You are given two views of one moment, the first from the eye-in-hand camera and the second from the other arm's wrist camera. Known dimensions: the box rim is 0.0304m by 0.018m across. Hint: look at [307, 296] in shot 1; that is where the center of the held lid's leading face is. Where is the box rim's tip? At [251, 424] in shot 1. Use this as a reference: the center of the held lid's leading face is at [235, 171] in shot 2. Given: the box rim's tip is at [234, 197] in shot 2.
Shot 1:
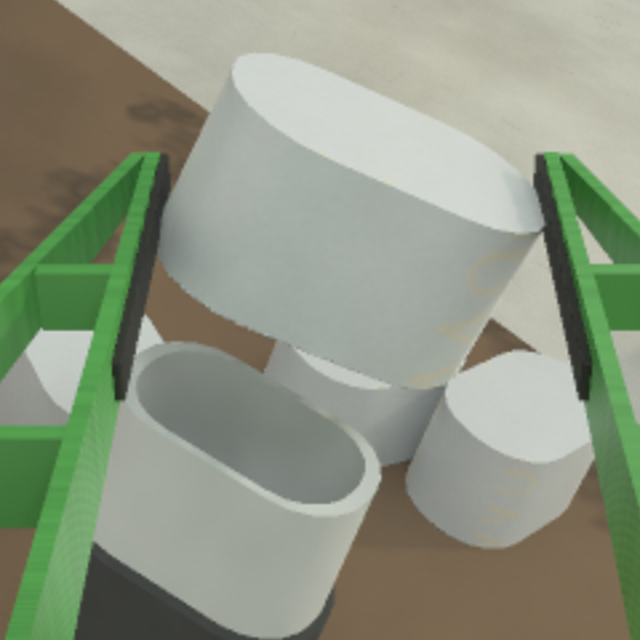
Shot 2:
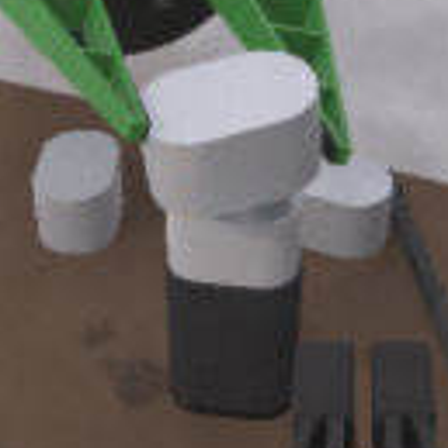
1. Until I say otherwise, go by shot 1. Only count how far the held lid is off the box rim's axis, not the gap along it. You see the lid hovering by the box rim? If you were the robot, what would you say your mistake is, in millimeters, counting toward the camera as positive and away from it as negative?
-7.7 mm
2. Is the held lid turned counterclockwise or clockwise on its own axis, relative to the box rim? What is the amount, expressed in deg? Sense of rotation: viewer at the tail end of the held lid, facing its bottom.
counterclockwise, 26 degrees
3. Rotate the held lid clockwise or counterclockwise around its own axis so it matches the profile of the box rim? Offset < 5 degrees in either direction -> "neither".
clockwise
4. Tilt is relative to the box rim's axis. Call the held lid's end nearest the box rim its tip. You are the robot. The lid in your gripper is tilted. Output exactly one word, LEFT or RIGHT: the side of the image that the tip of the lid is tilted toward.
LEFT
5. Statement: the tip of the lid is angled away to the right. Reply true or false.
false
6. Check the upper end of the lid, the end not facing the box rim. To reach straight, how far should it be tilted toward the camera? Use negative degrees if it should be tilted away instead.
5°
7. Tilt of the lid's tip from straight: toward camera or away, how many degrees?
Toward, 5°
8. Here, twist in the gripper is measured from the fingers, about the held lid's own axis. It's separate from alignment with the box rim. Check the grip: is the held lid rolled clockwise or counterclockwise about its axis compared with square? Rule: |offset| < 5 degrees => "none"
none
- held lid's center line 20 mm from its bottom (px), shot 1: [390, 143]
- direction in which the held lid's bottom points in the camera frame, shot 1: [-0.44, 0.81, 0.38]
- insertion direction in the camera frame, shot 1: [-0.32, 0.82, 0.47]
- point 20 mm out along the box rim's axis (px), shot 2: [235, 122]
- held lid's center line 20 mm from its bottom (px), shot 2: [226, 96]
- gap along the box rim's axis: 12.9 mm
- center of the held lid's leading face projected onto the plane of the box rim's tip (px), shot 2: [235, 218]
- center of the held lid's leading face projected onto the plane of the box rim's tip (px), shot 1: [272, 387]
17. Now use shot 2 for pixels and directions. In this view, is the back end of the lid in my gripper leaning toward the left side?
Yes
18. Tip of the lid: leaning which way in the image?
Right
